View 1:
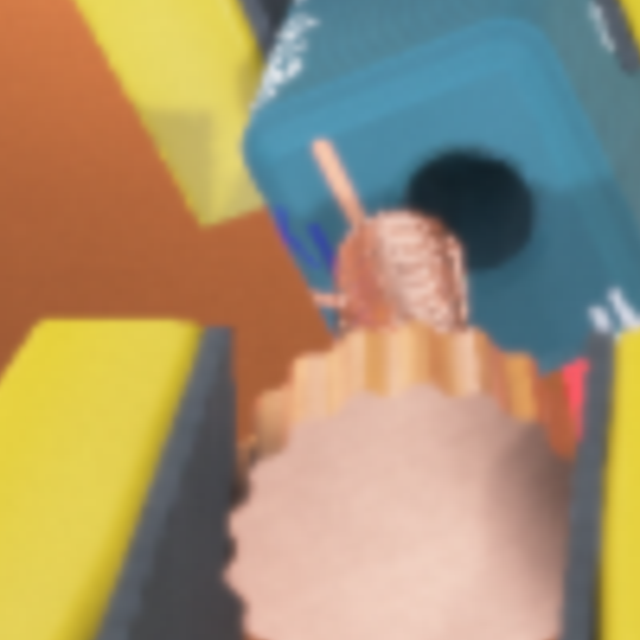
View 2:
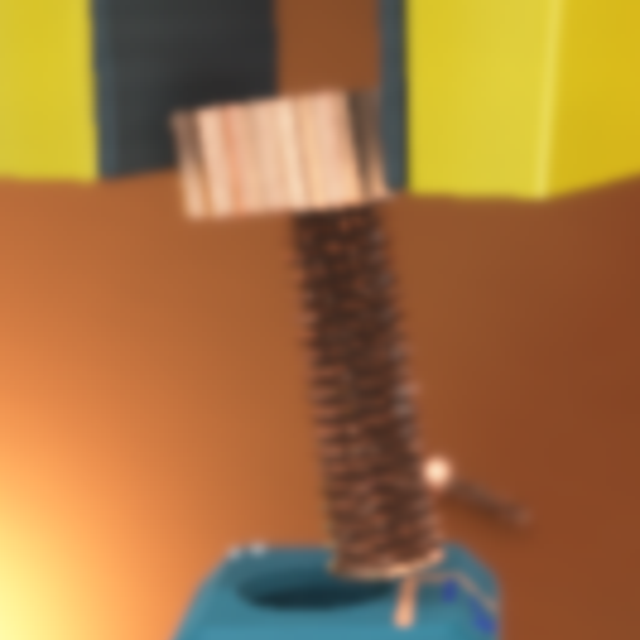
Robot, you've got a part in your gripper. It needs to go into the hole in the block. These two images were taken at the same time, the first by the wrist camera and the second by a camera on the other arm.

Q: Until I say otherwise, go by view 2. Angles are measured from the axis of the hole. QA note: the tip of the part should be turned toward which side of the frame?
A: Left
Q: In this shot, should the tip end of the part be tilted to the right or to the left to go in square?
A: It should be tilted to the left.
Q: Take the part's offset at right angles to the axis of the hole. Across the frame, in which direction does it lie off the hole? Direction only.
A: right
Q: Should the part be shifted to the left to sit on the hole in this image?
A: Yes
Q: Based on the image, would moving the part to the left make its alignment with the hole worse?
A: No
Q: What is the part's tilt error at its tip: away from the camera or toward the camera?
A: The tip is off by 3.5° toward the camera.
